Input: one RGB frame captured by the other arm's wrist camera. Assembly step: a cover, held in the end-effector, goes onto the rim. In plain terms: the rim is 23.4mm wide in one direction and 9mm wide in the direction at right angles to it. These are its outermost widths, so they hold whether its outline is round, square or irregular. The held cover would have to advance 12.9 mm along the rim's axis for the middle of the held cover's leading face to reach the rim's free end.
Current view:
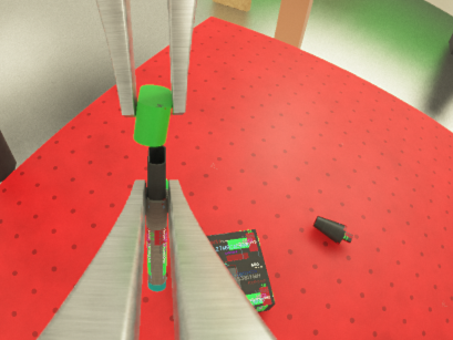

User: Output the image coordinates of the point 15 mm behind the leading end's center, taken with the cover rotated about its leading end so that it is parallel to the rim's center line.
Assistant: (149, 101)
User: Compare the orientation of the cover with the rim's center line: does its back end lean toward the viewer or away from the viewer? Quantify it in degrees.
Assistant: Toward, 4 deg
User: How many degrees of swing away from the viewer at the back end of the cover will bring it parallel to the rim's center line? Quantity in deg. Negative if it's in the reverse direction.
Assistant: 4
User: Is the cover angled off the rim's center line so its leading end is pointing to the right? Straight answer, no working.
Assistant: No
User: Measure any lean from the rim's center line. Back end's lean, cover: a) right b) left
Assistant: a
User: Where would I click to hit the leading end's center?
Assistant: (150, 132)
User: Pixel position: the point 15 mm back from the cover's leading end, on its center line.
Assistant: (154, 102)
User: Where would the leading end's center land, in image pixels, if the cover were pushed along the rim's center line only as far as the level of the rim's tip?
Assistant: (150, 156)
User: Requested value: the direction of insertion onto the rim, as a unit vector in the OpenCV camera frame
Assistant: [0.00, 0.83, 0.56]
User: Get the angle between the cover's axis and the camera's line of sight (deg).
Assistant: 64 deg
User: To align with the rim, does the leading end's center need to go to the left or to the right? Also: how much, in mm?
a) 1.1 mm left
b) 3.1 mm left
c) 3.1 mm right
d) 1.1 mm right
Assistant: c
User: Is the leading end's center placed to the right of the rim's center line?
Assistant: No
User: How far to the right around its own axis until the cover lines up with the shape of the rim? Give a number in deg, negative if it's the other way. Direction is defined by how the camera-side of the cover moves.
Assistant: 0
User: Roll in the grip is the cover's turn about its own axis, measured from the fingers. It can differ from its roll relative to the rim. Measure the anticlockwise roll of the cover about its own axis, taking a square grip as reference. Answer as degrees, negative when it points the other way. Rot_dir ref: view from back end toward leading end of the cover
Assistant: 0
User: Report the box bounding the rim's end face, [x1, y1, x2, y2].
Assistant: [147, 144, 166, 165]
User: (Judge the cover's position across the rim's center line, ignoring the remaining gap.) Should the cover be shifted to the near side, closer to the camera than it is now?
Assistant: No
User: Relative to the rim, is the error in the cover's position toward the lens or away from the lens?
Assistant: Toward the lens
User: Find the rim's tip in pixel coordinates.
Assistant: (156, 154)
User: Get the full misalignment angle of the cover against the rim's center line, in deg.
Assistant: 9 deg
